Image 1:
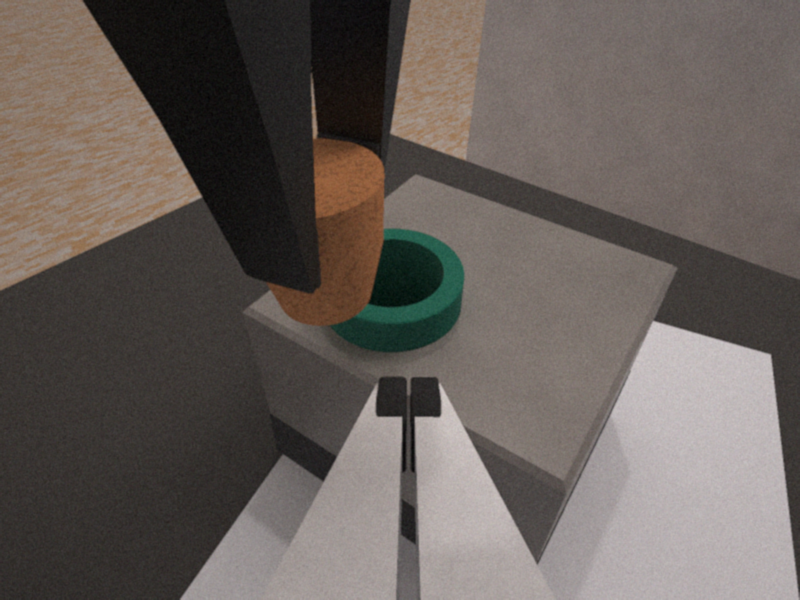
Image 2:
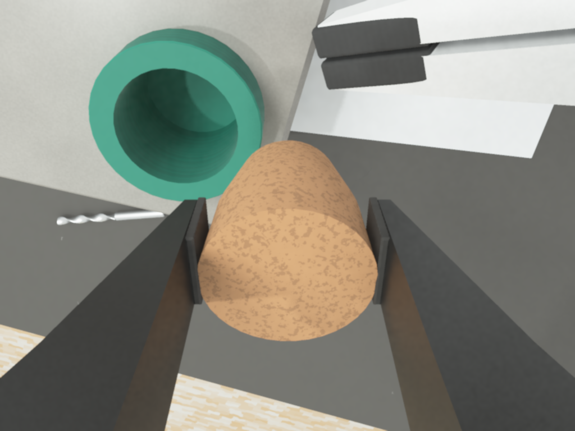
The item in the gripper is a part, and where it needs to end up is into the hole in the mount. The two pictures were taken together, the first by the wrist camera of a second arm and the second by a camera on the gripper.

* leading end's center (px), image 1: [325, 292]
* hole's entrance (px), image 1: [391, 271]
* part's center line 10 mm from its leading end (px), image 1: [321, 264]
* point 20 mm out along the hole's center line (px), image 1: [391, 220]
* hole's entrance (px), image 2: [176, 130]
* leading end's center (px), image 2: [288, 184]
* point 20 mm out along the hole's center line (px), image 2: [159, 164]
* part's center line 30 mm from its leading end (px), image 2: [287, 260]
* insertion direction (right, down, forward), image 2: [0.01, -0.56, 0.83]
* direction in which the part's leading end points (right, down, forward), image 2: [0.01, -0.58, 0.81]
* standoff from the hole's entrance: 15.1 mm
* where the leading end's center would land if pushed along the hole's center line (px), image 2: [288, 157]
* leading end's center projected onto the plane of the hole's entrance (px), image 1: [330, 330]

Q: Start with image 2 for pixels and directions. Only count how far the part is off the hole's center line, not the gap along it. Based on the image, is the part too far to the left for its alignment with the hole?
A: No

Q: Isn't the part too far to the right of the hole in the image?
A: Yes

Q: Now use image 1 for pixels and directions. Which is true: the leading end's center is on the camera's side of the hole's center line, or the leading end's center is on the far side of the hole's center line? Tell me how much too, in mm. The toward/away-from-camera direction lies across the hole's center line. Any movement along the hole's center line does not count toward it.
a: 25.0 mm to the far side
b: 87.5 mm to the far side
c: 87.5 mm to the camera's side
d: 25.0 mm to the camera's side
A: d
